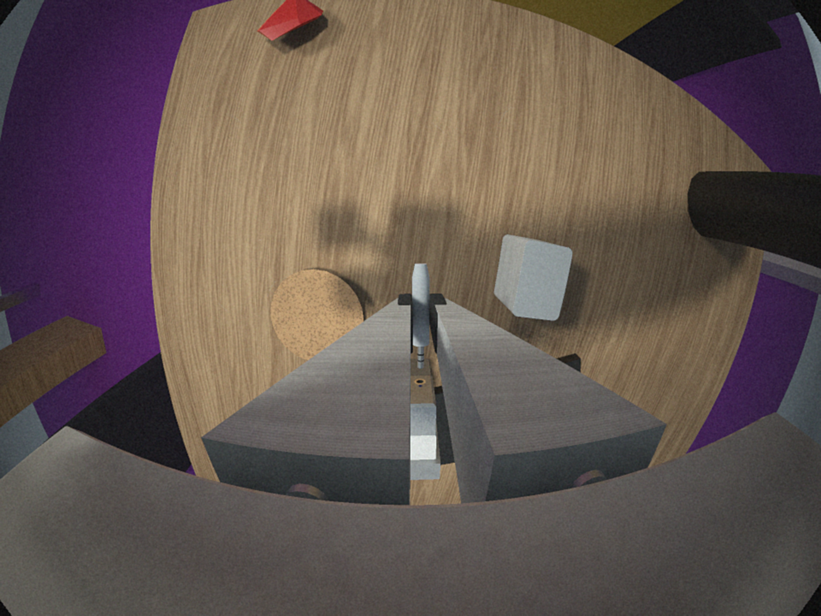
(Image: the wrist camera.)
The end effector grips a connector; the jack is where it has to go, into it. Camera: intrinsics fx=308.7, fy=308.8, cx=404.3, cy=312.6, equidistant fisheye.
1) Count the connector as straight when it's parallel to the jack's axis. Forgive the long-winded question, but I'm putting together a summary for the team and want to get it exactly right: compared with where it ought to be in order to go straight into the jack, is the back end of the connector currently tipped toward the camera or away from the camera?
Away
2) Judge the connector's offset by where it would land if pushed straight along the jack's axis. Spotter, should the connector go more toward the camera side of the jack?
No
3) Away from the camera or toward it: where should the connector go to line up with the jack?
Away from it
